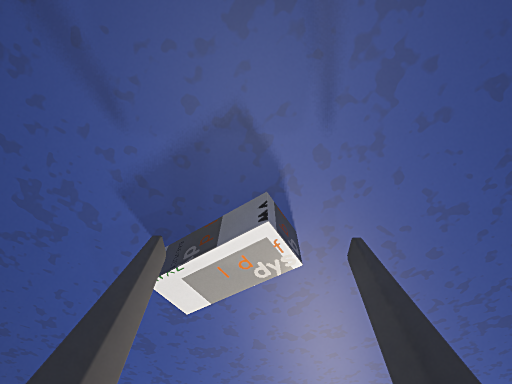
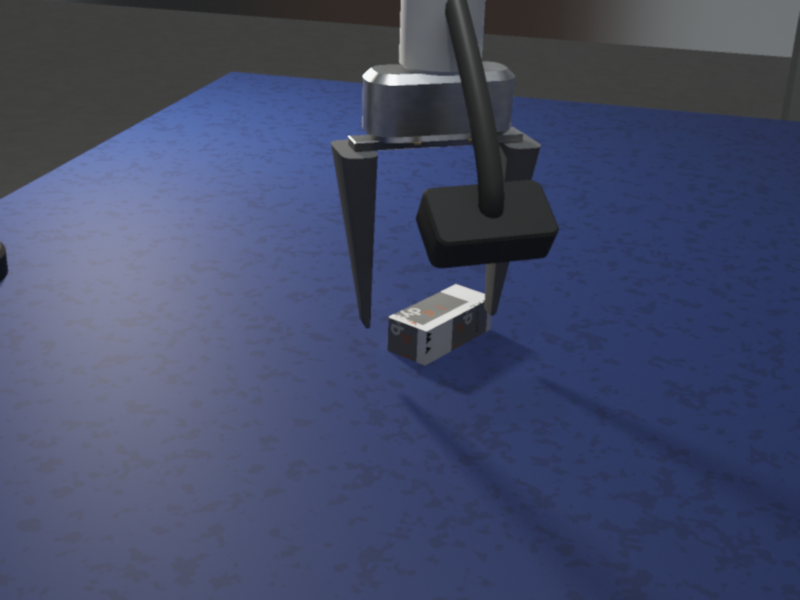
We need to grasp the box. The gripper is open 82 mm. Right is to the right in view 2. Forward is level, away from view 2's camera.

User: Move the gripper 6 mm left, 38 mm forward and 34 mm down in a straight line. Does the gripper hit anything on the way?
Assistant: Yes.
